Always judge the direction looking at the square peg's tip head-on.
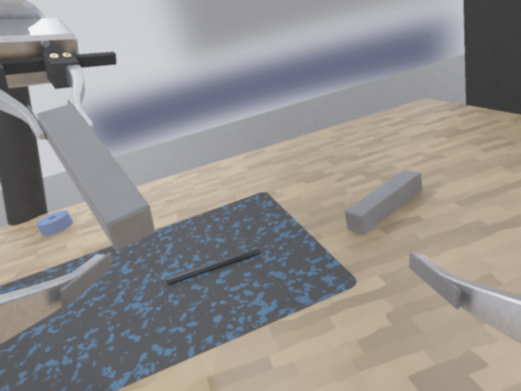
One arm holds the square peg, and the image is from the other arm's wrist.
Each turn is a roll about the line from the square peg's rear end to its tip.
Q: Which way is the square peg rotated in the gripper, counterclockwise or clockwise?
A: counterclockwise

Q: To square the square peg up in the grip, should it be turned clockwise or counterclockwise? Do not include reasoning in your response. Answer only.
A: clockwise
